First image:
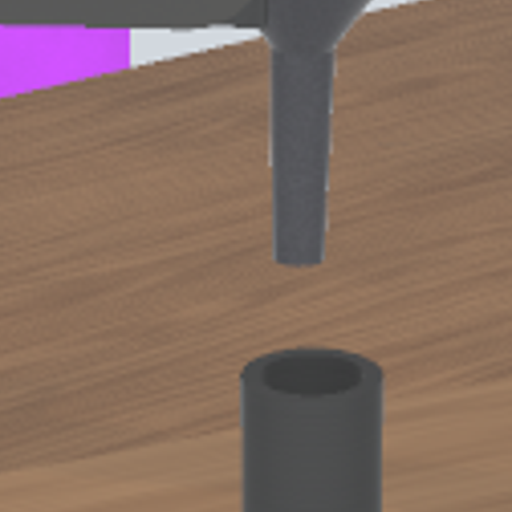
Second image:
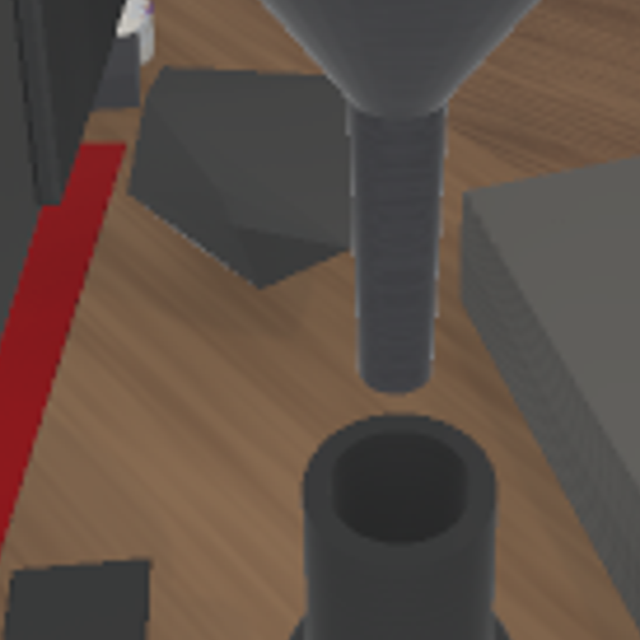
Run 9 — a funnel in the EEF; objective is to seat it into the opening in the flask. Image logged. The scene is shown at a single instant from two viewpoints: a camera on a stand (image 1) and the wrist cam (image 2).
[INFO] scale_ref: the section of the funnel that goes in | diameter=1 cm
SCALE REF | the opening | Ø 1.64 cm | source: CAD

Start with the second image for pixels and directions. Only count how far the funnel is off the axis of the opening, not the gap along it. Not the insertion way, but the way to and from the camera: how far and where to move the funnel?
2.3 mm farther from the camera
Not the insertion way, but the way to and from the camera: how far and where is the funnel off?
2.3 mm too close to the camera
